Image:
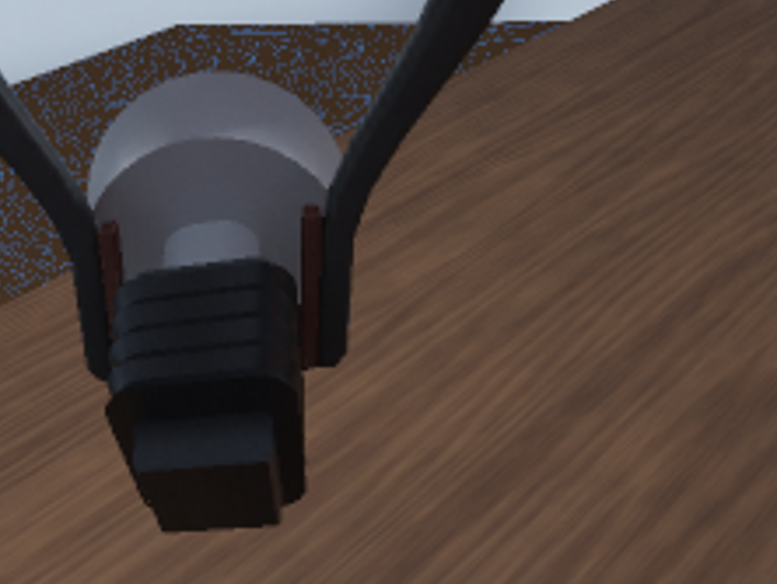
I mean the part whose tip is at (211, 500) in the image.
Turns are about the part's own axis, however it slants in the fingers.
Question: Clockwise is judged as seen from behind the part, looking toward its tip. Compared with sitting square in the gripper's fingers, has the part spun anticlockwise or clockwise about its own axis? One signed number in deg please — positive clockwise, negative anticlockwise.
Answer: 5
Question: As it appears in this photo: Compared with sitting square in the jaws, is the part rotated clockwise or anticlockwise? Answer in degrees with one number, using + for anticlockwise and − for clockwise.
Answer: 5
